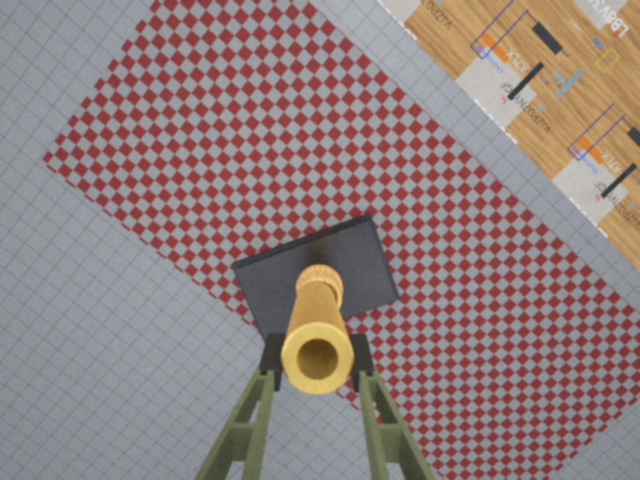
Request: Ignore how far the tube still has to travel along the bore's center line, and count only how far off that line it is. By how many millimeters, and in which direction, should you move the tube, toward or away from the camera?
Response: 9 mm away from the camera

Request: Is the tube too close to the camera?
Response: Yes.

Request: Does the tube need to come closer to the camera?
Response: No.

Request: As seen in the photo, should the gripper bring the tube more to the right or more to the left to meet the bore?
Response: It should bring it more to the right.

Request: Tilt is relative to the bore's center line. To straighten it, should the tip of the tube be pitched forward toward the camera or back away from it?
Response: The tip should be pitched forward toward the camera.

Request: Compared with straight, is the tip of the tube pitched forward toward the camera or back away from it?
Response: The tip is pitched back away from the camera.

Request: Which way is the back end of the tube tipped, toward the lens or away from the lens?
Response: Toward the lens
